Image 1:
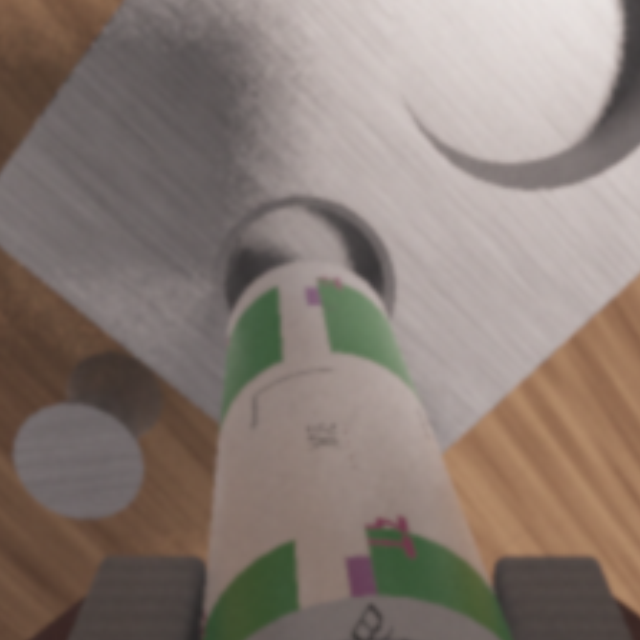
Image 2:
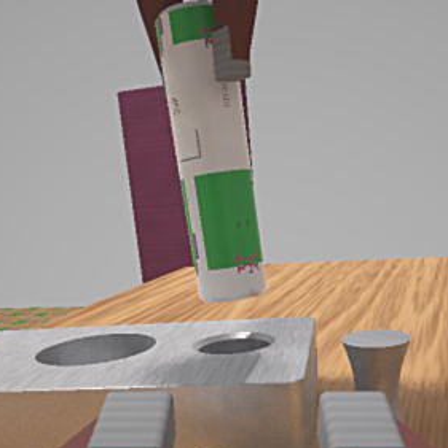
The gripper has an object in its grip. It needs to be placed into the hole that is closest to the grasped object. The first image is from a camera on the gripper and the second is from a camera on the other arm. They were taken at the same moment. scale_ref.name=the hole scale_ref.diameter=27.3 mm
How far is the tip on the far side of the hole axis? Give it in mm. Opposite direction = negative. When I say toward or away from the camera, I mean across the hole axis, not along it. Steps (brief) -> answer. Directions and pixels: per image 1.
Image 1: tip at (309, 338), hole at (304, 291)
Image 2: tip at (233, 297), hole at (233, 342)
Let g be the gap along the axis, d the offset away from image 1's camera, and s the offset to the right in image 1
s ≈ 1.8 mm
In image 1 it looks 7.0 mm out along the axis: 0.28 g + 0.96 d - 0.02 s = 7.0
In image 2 it looks 16.7 mm out along the axis: 0.97 g + 0.1 d + 0.23 s = 16.7
Solving: g = 16.5 mm, d = 2.5 mm
=> 2.5
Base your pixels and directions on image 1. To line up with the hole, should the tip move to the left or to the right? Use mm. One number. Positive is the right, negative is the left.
-1.8
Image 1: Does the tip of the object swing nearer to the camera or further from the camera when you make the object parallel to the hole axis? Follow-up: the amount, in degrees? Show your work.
If it were straight, the object would be seen about 19° from end-on
It's seen about 18° from end-on
Its tail end leans 19 - 18 = 1° nearer to the camera, so its tip points further from the camera
=> nearer, 1 deg
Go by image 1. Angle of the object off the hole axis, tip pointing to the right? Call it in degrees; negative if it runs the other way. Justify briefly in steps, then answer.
Tip at (309, 338)
50 mm back along its center line: (329, 479)
If it were straight, that would be at (293, 485)
The difference has a component of 34.7 px to the right
At about 8.97 px/mm, that's 34.7 / 8.97 = 3.9 mm
Its tail end leans asin(3.9 / 50) = 4° that way, so its tip points to the left
=> -4
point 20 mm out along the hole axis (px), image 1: (298, 329)
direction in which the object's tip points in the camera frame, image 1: [-0.08, -0.49, 0.87]
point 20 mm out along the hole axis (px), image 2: (228, 289)
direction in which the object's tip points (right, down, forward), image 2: [0.14, 0.96, 0.25]
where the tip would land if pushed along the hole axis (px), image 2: (237, 340)
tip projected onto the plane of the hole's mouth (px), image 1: (312, 306)
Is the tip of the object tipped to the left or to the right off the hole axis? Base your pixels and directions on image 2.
right
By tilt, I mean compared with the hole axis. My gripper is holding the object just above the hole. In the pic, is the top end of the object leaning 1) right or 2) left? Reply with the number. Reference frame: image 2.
2
